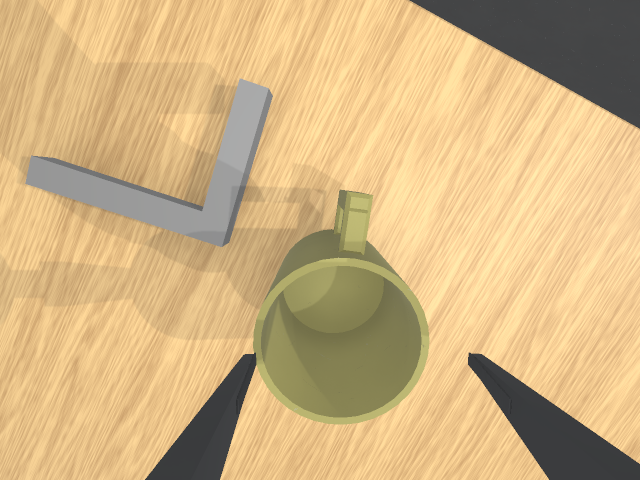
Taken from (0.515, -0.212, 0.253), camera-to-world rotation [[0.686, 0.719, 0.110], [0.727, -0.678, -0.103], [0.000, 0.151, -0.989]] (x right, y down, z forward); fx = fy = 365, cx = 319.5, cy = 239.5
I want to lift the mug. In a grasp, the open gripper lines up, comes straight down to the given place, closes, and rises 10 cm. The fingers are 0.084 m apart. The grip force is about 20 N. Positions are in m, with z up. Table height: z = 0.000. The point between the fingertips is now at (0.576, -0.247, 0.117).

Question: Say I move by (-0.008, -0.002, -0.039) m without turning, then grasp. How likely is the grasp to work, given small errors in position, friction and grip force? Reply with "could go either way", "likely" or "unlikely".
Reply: likely

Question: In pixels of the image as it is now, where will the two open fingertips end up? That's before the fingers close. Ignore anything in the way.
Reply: (255, 312) and (423, 312)
